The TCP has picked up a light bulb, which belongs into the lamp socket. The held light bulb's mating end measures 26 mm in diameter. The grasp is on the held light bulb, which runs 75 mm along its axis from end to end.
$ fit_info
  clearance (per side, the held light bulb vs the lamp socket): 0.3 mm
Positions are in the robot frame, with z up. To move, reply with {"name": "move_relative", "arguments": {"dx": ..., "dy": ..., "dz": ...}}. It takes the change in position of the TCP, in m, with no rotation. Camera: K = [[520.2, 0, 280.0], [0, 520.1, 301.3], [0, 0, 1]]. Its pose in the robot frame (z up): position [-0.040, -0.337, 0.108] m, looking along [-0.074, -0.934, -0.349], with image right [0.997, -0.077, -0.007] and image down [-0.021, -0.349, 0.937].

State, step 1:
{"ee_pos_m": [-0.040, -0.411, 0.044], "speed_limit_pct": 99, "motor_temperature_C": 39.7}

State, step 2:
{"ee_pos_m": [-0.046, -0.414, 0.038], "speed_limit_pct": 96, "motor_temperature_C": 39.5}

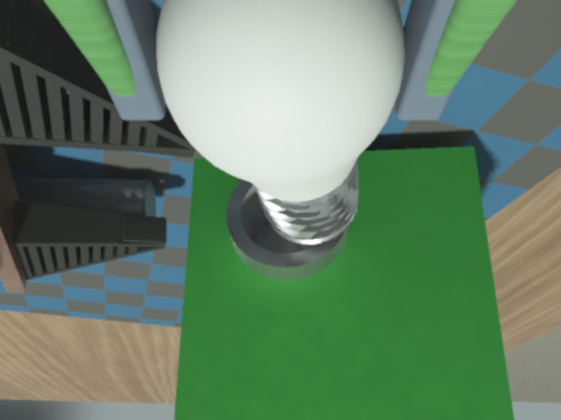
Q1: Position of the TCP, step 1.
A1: [-0.040, -0.411, 0.044]
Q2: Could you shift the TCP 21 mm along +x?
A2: {"name": "move_relative", "arguments": {"dx": 0.021, "dy": 0.000, "dz": 0.000}}
